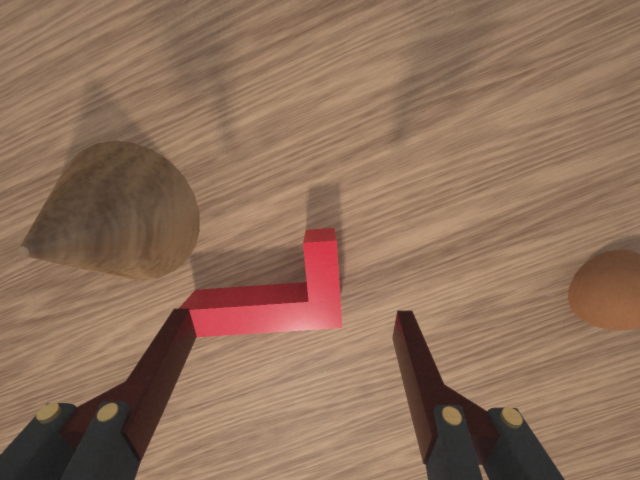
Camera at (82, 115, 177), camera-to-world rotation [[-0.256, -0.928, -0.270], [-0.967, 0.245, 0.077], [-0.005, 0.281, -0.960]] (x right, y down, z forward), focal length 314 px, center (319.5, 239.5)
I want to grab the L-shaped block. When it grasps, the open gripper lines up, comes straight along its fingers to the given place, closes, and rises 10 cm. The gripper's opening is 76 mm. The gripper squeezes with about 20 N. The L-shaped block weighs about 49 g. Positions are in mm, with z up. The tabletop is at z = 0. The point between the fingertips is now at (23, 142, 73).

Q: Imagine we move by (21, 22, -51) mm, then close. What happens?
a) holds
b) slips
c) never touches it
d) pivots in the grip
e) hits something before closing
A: e
